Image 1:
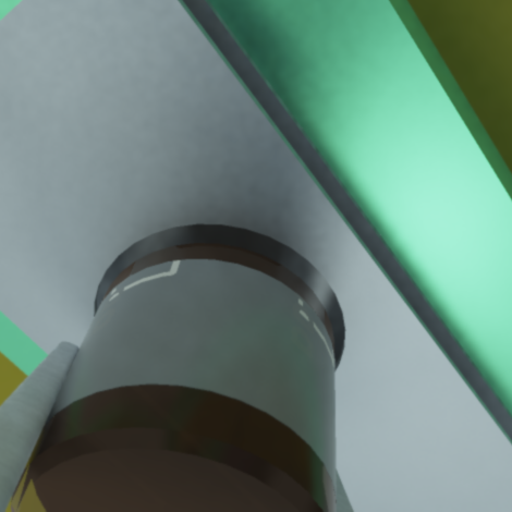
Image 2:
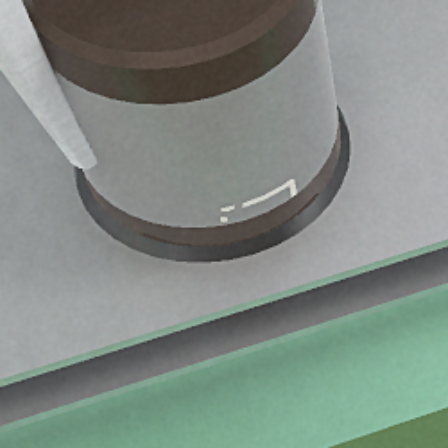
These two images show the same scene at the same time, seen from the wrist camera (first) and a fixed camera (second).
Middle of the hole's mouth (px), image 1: (217, 333)
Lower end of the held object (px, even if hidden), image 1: (215, 338)
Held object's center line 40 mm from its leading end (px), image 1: (183, 482)
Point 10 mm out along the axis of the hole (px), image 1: (211, 362)
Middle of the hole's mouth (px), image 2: (213, 153)
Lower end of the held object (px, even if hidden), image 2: (214, 151)
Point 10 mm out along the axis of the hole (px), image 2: (204, 120)
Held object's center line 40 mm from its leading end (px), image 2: (177, 9)
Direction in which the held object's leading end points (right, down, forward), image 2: [-0.02, 0.51, 0.86]
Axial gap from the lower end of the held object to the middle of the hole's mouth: 1.1 mm
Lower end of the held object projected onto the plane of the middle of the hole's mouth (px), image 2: (215, 154)
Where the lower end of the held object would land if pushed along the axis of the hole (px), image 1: (216, 335)

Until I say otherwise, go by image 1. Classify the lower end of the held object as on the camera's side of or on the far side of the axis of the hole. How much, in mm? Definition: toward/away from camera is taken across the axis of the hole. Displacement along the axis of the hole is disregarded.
Far side, 0.6 mm
